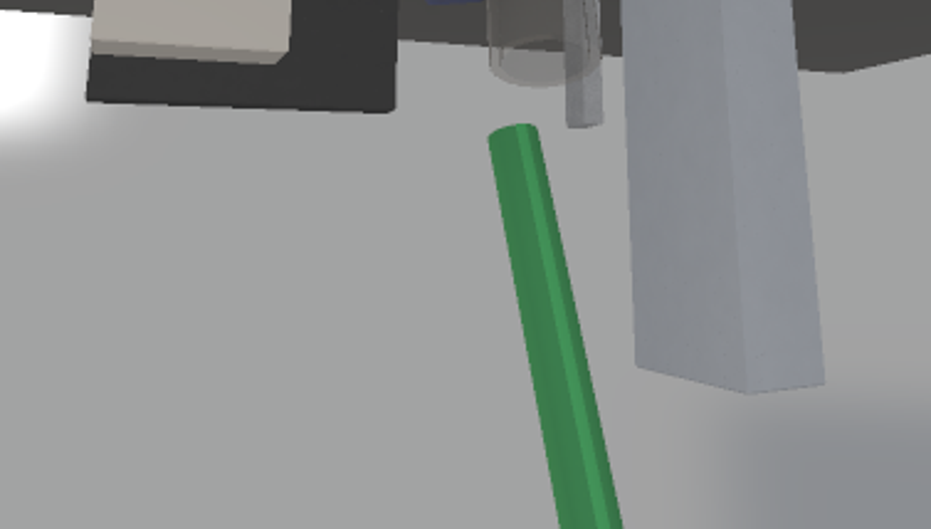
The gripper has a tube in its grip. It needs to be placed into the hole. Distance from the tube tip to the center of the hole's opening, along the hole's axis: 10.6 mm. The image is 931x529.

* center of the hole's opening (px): [545, 62]
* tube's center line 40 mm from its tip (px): [573, 437]
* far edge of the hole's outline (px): [546, 82]
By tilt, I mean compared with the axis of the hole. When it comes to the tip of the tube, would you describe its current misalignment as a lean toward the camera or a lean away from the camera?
Toward
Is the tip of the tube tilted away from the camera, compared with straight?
No
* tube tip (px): [512, 134]
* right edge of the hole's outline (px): [590, 59]
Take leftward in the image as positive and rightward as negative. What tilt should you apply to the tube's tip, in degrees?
-8°
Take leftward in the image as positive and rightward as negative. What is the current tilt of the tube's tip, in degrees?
8°
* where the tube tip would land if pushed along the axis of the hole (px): [509, 68]
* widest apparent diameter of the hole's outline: 90 px
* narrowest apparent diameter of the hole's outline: 42 px
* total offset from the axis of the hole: 6 mm
